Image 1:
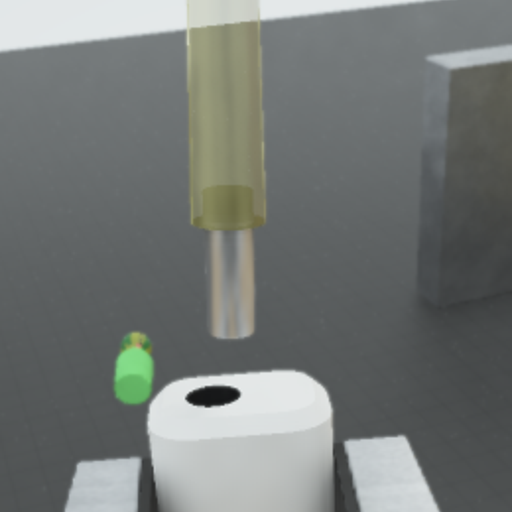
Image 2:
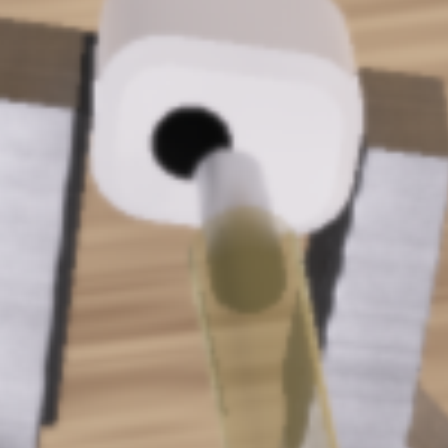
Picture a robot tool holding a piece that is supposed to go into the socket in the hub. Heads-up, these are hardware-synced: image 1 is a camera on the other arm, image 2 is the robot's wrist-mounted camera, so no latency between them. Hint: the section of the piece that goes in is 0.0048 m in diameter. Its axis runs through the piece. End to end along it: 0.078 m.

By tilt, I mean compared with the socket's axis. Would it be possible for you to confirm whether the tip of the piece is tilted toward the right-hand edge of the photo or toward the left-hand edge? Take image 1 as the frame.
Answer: It is tilted toward the left-hand edge.
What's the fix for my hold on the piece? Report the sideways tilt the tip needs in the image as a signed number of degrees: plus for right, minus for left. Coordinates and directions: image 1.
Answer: 3°
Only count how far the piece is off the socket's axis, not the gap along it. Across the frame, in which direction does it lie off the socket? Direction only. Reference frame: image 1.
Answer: right
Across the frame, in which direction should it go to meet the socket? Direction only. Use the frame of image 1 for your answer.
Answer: left
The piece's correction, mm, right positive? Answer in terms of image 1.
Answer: -2.4 mm
